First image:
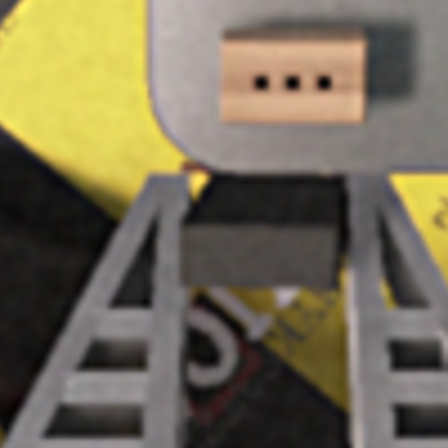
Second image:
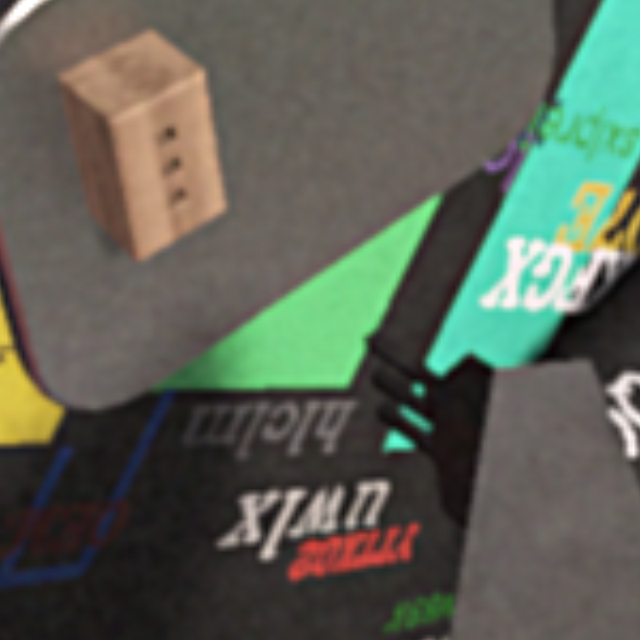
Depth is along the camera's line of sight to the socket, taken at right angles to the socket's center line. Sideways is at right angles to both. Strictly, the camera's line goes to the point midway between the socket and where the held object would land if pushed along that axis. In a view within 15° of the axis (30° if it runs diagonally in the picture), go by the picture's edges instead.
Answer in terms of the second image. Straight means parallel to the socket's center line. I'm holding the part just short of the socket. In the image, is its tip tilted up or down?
Down

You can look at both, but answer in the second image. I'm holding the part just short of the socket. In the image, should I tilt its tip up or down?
Up

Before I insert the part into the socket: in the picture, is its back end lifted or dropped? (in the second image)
Lifted

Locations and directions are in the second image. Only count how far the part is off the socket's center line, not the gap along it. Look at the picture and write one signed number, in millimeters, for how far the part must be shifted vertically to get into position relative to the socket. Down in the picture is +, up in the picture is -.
-2 mm

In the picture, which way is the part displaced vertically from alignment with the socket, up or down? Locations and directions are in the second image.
Down

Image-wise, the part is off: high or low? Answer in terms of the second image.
Low

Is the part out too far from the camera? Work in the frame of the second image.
No
